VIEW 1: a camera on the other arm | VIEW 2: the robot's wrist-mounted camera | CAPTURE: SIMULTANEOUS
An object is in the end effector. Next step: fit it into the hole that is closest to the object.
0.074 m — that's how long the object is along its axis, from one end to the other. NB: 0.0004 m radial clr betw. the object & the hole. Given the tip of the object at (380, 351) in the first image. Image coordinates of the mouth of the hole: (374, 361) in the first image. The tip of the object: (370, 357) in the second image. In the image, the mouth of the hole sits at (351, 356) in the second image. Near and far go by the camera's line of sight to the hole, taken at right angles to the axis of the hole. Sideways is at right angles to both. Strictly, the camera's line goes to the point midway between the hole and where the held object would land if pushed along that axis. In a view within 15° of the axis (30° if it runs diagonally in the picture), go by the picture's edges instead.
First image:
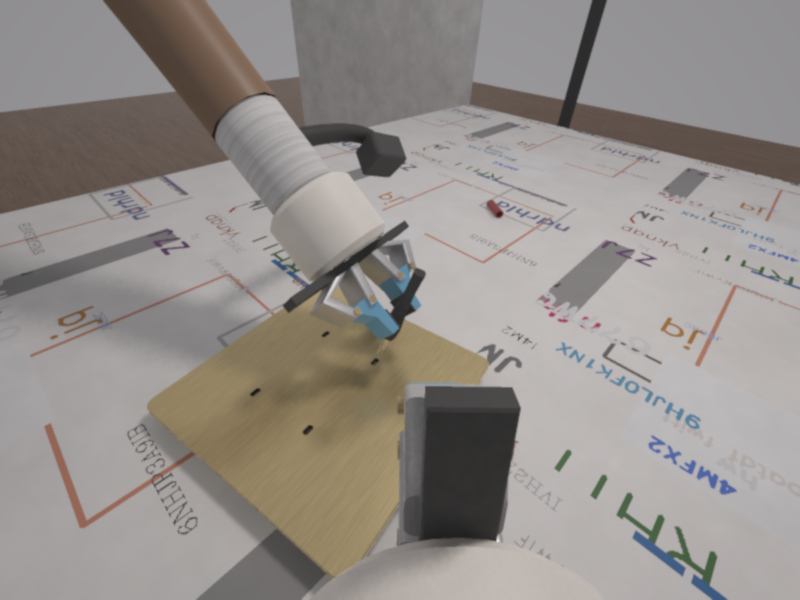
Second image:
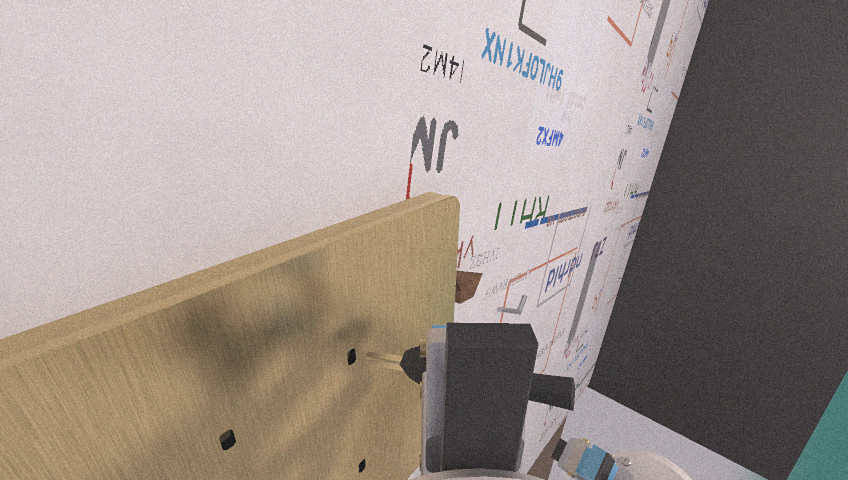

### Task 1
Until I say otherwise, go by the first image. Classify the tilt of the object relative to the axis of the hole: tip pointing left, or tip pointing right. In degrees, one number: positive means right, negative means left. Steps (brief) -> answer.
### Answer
Tip at (380, 351)
50 mm back along its center line: (405, 300)
If it were straight, that would be at (380, 298)
The difference has a component of 25.7 px right
At about 1.53 px/mm, that's 25.7 / 1.53 = 16.8 mm
Its rear end leans asin(16.8 / 50) = 20° that way, so its tip points left
Answer: -20

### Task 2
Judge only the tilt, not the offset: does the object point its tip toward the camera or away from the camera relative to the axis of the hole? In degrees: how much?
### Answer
toward, 1°

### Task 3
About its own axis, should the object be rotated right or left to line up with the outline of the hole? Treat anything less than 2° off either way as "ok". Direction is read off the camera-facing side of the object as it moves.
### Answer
left

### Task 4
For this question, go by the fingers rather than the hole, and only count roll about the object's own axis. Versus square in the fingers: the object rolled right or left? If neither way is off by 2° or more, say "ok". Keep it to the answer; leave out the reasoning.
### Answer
right

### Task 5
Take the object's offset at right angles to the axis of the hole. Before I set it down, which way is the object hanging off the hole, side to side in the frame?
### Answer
Right

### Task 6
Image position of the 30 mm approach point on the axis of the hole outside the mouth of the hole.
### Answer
(374, 332)

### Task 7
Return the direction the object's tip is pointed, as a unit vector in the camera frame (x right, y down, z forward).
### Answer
[-0.37, 0.74, 0.56]

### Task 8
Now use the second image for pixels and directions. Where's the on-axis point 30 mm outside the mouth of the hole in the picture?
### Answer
(405, 396)

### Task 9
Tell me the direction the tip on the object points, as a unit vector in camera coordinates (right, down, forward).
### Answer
[-0.88, 0.01, 0.47]

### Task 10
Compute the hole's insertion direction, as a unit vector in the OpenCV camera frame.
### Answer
[-0.75, -0.28, 0.59]

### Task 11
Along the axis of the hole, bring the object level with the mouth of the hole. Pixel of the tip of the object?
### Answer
(355, 347)

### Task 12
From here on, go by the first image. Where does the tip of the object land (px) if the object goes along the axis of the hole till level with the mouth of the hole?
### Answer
(380, 359)
